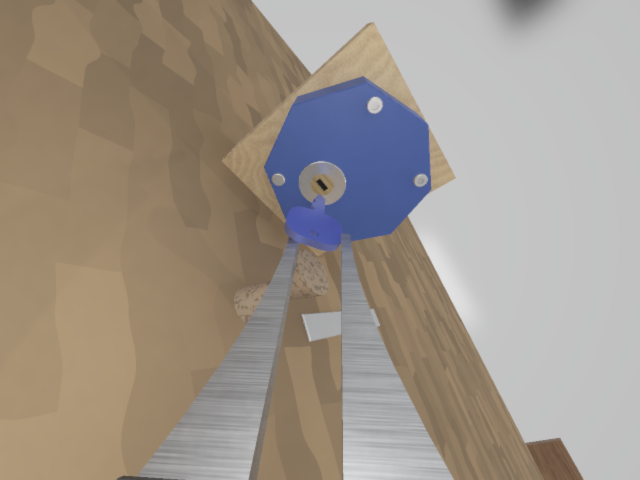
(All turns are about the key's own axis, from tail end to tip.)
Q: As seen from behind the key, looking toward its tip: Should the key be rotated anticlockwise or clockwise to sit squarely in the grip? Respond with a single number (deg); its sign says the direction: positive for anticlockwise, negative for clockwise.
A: 21
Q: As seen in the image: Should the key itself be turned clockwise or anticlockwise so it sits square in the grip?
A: anticlockwise
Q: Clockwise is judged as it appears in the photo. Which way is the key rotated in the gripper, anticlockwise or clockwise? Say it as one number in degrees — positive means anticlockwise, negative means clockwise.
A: -21
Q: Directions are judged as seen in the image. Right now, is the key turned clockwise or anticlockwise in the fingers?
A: clockwise
